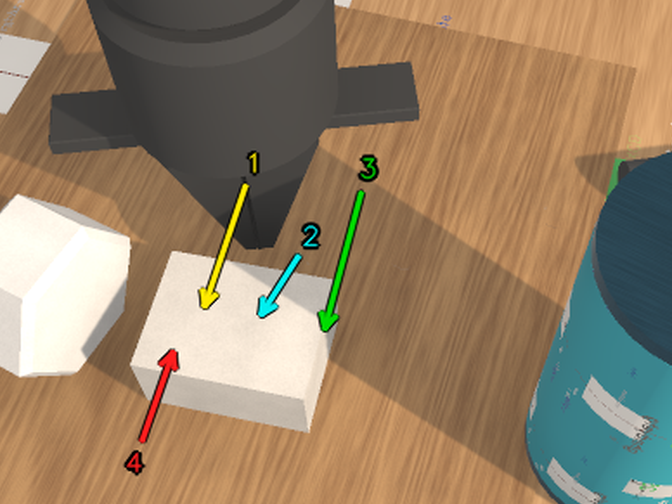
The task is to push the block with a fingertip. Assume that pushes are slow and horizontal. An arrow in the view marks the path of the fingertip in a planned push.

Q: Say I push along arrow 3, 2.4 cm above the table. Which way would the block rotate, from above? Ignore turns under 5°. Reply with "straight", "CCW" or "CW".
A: CW
